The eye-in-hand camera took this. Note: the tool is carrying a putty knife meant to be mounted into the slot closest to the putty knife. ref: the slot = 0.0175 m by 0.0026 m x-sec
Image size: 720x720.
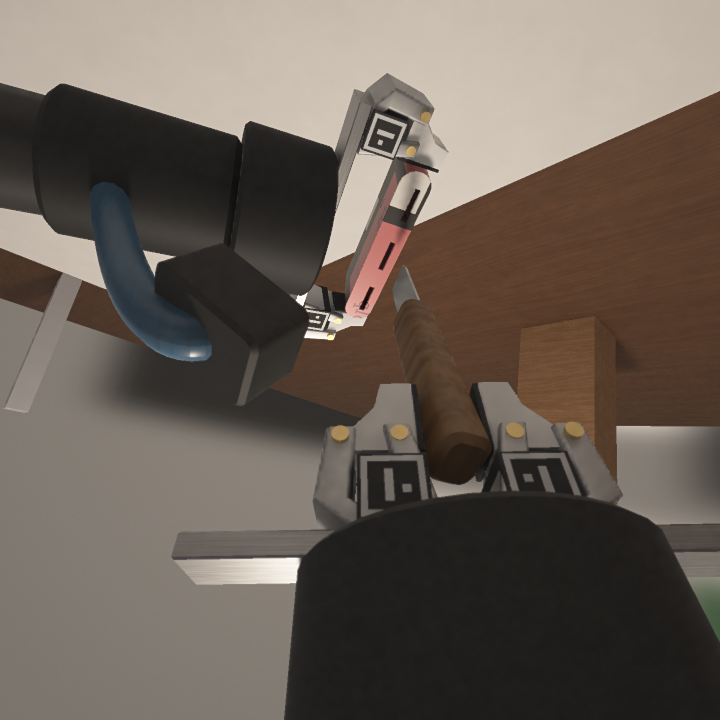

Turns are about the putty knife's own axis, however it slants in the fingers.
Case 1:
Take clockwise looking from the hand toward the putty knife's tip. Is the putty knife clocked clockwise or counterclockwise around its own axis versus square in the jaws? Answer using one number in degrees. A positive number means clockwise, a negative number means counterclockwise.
21
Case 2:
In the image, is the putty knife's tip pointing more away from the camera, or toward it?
Away
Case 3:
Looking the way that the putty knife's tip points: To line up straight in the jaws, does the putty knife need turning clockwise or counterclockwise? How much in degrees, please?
Counterclockwise, 21°
